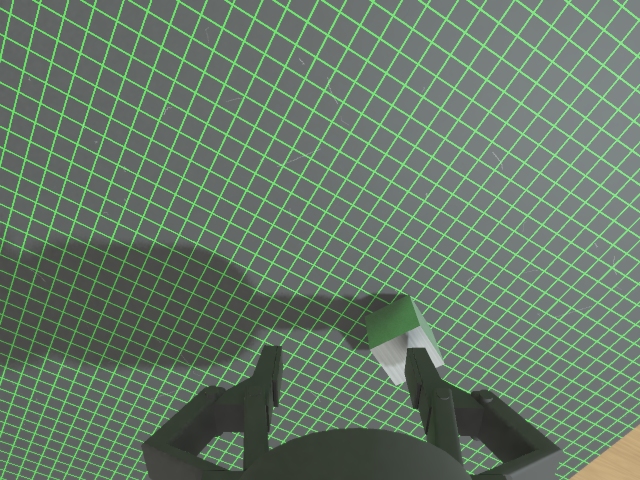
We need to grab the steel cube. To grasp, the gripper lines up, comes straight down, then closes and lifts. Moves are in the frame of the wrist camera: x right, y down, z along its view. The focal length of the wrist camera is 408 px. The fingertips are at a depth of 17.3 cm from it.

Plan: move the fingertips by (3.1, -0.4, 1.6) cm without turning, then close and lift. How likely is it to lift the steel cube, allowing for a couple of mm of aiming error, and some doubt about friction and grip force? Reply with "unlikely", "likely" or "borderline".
likely
